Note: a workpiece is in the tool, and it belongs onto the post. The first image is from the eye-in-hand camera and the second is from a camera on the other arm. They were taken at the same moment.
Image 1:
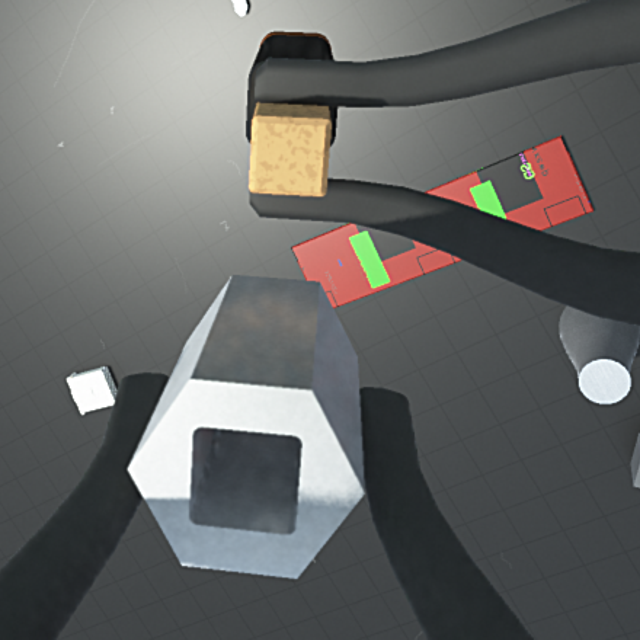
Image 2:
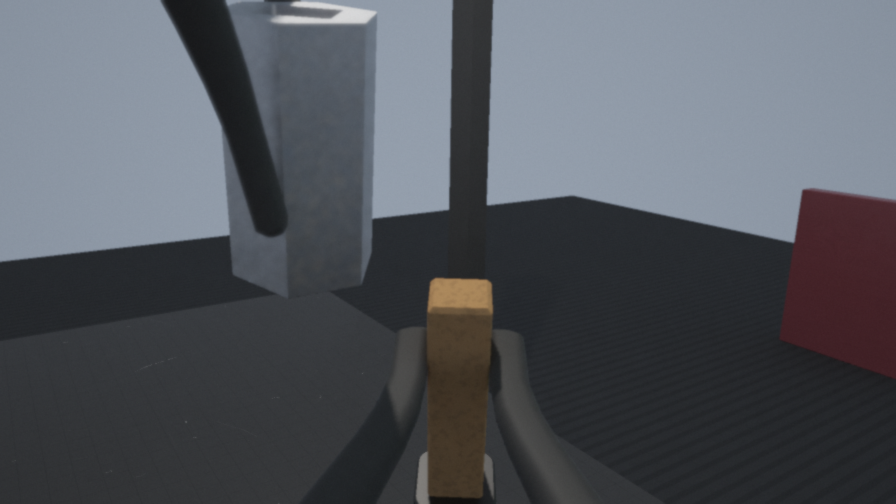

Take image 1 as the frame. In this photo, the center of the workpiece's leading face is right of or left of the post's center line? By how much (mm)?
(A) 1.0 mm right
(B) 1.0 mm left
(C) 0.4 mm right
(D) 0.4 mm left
B

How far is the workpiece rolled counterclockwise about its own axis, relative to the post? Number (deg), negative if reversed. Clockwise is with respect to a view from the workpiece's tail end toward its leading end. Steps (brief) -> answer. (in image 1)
Across its leading end, its midline runs from (192, 342) to (352, 355)
Matched to the post, that would run from (192, 342) to (352, 355)
So it's rolled about 0°
Answer: 0

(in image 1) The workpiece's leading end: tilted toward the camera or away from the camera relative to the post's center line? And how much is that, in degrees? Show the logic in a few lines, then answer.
Leading end at (271, 348)
30 mm back along its center line: (256, 420)
If it were straight, that would be at (265, 432)
The difference has a component of 10.8 px toward the camera
At about 6.53 px/mm, that's 10.8 / 6.53 = 1.7 mm
Its tail end leans asin(1.7 / 30) = 3° that way, so its leading end points away from the camera
Answer: 3 deg away

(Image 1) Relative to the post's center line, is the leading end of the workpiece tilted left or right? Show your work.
Leading end at (271, 348)
30 mm back along its center line: (256, 420)
If it were straight, that would be at (265, 432)
The difference has a component of 9.3 px left
At about 7.28 px/mm, that's 9.3 / 7.28 = 1.3 mm
Its tail end leans asin(1.3 / 30) = 2° that way, so its leading end points right
Answer: Right

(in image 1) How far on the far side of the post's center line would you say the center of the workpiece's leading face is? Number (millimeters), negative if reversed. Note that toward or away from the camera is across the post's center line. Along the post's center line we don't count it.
31.4

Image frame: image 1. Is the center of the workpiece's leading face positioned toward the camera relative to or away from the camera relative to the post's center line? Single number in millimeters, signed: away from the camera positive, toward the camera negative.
31.4
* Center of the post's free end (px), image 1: (289, 157)
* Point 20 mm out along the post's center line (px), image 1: (288, 186)
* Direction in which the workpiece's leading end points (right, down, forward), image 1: [0.14, -0.26, 0.96]
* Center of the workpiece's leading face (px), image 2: (305, 264)
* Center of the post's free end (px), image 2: (460, 292)
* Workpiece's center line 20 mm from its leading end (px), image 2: (303, 169)
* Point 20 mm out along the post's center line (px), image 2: (463, 202)
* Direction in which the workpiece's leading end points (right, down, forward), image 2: [-0.07, 0.89, 0.44]
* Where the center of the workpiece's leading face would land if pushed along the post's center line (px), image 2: (307, 285)
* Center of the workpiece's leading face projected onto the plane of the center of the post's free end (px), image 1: (272, 337)

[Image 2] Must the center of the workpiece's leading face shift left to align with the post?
No

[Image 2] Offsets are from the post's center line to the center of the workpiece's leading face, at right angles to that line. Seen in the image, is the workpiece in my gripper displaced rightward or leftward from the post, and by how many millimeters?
Leftward, 30.9 mm
